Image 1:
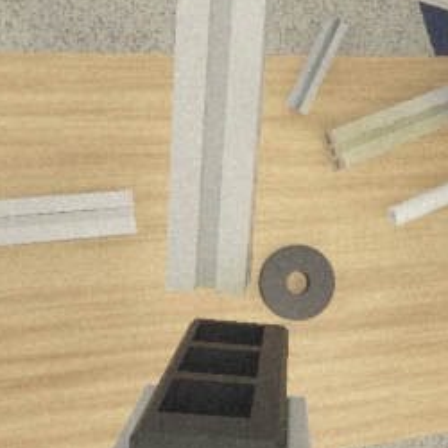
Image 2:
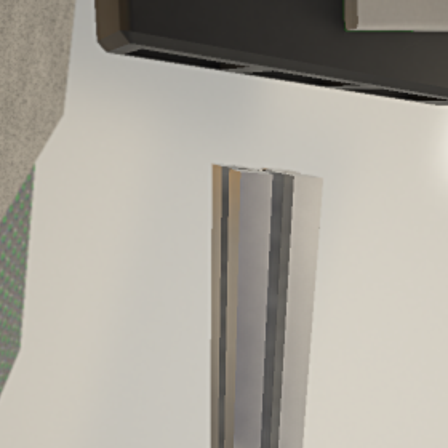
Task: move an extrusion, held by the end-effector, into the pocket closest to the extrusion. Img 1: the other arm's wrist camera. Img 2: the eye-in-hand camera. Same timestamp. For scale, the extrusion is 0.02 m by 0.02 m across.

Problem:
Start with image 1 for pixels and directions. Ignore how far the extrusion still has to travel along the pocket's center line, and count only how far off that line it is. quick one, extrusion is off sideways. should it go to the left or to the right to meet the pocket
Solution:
to the right
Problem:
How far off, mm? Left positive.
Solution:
4.1 mm
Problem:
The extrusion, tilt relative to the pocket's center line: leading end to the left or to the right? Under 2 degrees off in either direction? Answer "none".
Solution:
none
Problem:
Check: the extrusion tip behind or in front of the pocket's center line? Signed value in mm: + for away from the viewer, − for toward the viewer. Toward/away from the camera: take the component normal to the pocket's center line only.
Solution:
5.5
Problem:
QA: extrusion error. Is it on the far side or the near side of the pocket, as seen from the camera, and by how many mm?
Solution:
Far side, 5.5 mm
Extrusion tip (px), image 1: (210, 284)
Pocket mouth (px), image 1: (221, 360)
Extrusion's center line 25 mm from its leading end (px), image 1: (215, 190)
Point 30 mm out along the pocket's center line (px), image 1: (228, 252)
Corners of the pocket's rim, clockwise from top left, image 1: (188, 345), (260, 351), (256, 377), (176, 371)
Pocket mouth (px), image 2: (299, 79)
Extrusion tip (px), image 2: (266, 170)
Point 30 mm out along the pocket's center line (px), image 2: (291, 219)
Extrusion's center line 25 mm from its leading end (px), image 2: (262, 275)
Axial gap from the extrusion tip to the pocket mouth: 19.8 mm
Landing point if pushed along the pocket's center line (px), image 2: (270, 76)
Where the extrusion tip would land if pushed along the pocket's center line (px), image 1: (206, 353)
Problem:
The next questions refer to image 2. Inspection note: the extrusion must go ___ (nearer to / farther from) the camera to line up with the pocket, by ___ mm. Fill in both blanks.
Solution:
Nearer to, 2.4 mm
